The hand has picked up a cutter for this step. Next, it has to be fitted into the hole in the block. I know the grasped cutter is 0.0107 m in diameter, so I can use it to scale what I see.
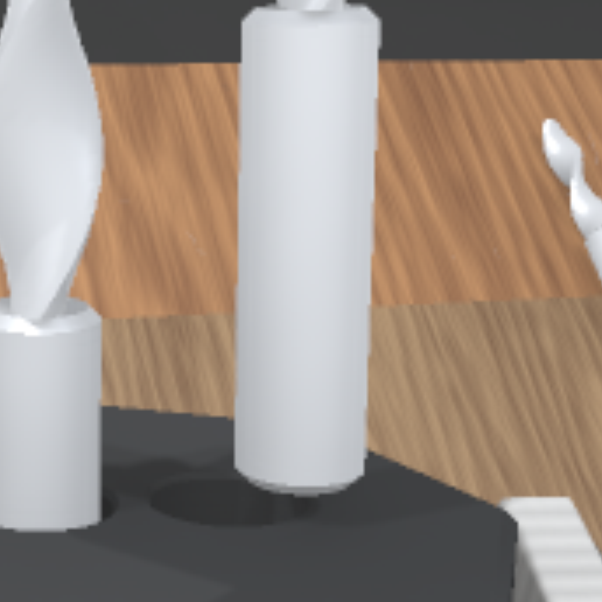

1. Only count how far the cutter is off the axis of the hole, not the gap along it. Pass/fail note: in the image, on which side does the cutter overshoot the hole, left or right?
Right
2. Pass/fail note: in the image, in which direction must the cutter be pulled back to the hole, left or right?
Left
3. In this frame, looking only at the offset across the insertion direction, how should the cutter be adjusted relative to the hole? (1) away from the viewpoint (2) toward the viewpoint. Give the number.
1
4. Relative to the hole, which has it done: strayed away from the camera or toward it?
toward
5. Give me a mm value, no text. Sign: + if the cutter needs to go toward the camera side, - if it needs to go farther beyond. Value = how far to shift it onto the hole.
-2
